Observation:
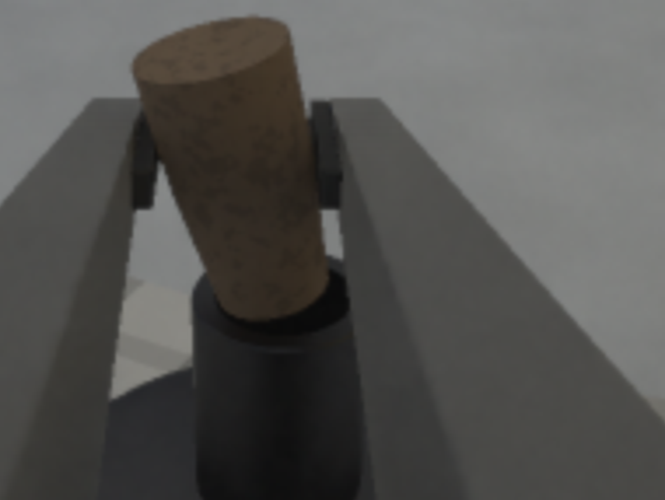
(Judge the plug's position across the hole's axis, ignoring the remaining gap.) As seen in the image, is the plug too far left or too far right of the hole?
Too far left
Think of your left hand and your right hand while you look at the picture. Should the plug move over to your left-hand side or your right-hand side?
It should move over to the right-hand side.
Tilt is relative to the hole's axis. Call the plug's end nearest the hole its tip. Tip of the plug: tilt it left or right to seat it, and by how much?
Left by 13.0°
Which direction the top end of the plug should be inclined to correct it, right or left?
It should be inclined to the right.
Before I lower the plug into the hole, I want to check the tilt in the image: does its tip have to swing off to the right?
No
